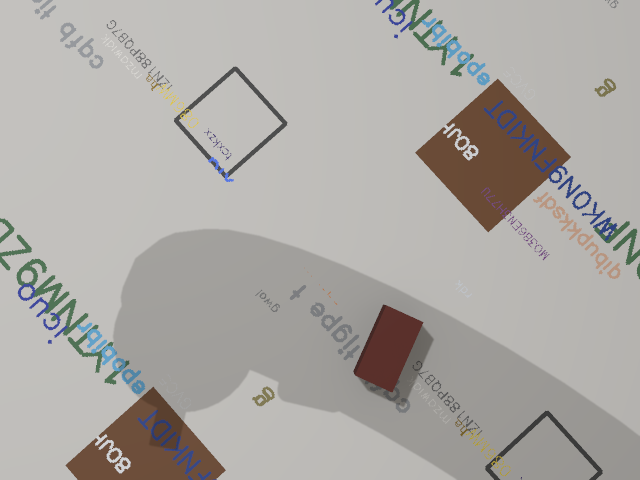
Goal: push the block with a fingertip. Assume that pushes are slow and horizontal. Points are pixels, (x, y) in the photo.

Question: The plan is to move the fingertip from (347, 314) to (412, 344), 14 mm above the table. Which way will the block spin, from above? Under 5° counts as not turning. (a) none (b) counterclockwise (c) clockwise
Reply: c
